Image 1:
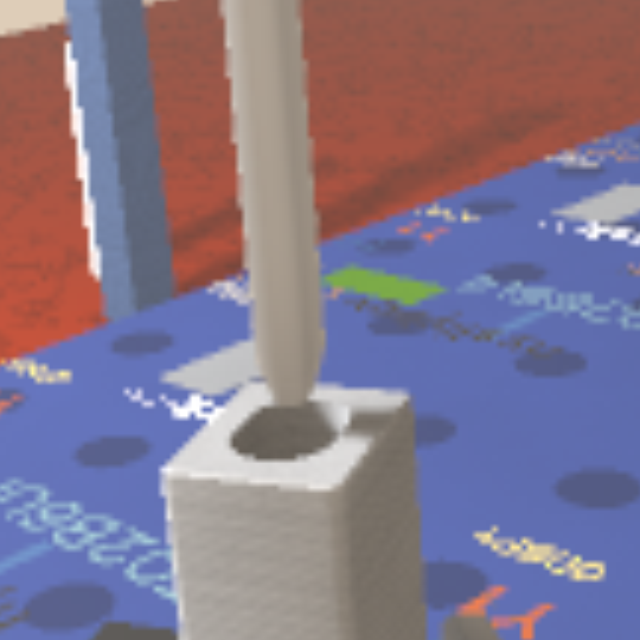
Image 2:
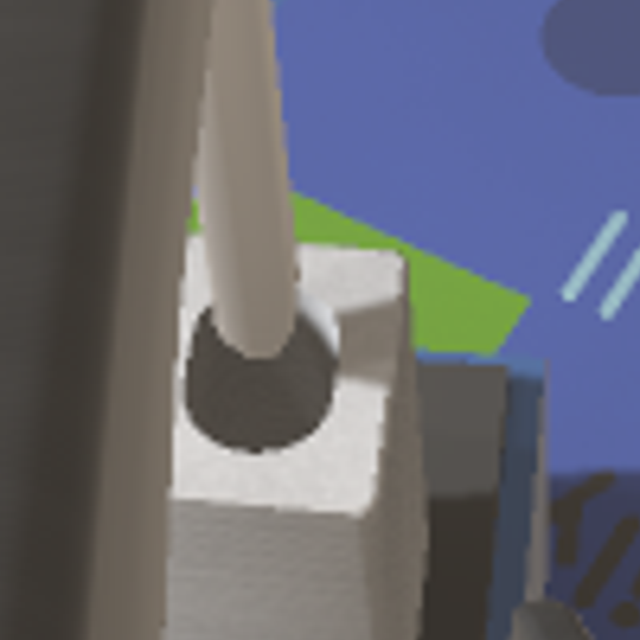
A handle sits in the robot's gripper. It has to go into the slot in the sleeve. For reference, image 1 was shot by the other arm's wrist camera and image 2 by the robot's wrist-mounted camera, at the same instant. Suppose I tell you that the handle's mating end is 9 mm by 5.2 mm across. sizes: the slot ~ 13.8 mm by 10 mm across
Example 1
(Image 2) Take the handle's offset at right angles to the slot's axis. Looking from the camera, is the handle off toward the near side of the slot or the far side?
Far side

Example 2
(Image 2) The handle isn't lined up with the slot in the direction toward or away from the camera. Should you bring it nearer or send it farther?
Nearer

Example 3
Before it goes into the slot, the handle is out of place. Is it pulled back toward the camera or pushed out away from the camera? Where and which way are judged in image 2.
Pushed out
